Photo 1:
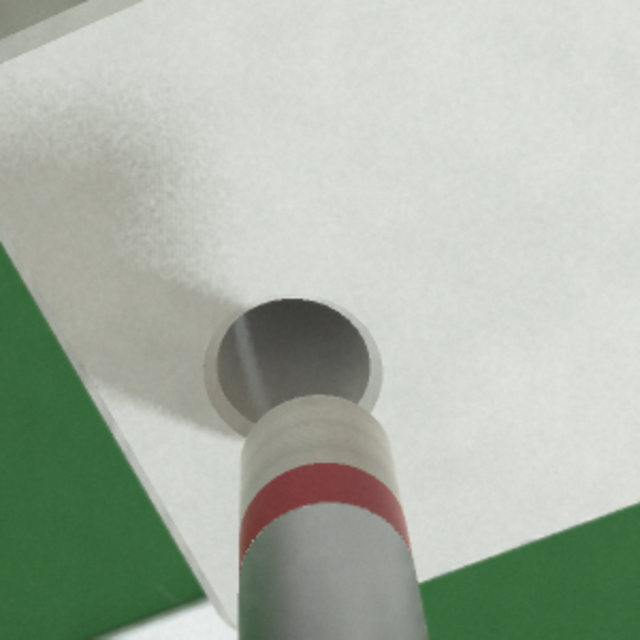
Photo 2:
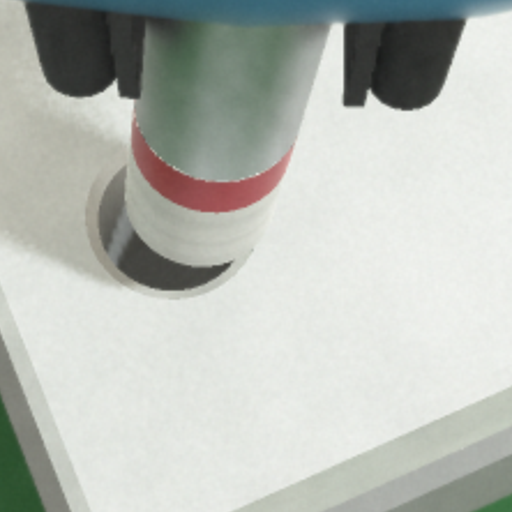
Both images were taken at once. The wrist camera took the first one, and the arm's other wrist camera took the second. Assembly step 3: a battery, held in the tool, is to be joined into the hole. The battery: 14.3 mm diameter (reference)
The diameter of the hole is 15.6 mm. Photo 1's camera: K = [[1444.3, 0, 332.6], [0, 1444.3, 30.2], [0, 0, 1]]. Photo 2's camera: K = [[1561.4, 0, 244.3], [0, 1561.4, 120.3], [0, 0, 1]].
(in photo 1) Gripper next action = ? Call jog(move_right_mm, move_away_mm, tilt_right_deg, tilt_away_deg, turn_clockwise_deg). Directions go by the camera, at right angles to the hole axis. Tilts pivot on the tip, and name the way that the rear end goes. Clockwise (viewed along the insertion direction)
jog(-2.8, -2.2, -4, 6, 0)
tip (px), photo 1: (316,463)
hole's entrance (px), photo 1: (292,373)
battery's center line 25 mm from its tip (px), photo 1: (331,631)
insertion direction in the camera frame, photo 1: [0.02, -0.31, 0.95]
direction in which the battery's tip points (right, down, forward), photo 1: [-0.06, -0.22, 0.97]
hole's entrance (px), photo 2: (173,214)
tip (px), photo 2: (199,198)
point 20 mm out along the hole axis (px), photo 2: (171,142)
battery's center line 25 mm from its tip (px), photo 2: (225,69)
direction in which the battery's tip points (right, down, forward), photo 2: [-0.11, 0.46, 0.88]
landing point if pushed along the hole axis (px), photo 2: (199,236)
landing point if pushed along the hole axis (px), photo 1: (320,394)
